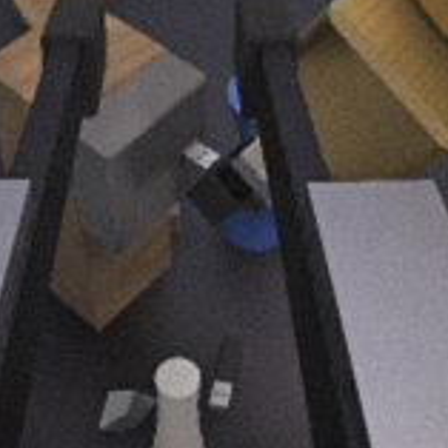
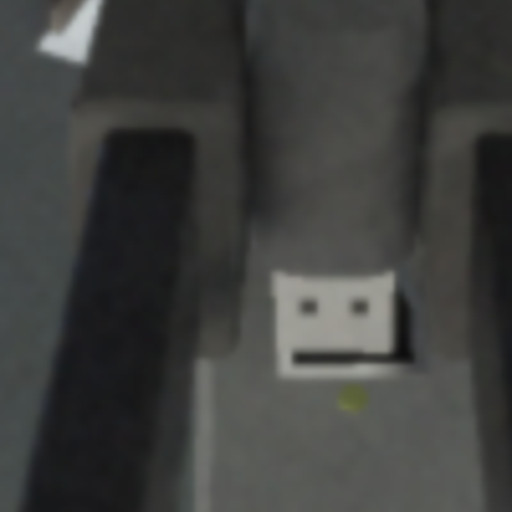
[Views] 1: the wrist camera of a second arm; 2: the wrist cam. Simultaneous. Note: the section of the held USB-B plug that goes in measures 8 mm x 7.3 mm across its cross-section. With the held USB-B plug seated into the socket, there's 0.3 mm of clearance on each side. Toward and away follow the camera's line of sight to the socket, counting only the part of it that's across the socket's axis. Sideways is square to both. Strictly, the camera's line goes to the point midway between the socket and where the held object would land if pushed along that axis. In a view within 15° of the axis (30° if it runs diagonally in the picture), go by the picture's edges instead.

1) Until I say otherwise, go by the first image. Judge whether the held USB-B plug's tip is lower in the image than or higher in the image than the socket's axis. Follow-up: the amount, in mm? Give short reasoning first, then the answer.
Tip at (190, 153), socket at (188, 154)
Gap along the axis ≈ 0.2 mm
Pushed straight in, it lands at (190, 153)
Its miss has a component of 1.9 px toward the top of the picture
Scale that way ≈ 2.61 px/mm
Offset = 1.9 / 2.61 = 0.7 mm
So: higher, 0.7 mm
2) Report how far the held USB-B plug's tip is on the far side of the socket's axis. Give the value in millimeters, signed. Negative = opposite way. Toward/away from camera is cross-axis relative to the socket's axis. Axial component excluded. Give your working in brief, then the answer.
The first image: tip at (190, 153), socket at (188, 154)
The second image: tip at (333, 310), socket at (351, 318)
Let g be the gap along the axis, d the offset away from the first image's camera, and s the offset downward in the first image
s ≈ -0.7 mm
In the first image it looks 0.6 mm out along the axis: 0.91 g + 0.42 d = 0.6
In the second image it looks -1.3 mm across the axis (right is positive): -0.57 d + 0.82 s = -1.3
Solving: g = 0.1 mm, d = 1.3 mm
So: 1.3
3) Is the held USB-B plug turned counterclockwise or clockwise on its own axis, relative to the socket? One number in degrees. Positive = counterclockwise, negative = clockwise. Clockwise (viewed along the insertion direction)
-1
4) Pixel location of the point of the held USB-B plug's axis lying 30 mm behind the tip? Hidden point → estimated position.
(252, 194)
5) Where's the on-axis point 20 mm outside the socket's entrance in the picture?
(228, 181)
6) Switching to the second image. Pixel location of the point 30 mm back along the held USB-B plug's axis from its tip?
(336, 34)
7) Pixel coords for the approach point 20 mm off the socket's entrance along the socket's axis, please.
(354, 143)
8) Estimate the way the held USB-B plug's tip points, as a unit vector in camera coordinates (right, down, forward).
[-0.01, 0.63, 0.78]
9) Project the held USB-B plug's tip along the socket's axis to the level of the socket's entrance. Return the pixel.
(333, 312)
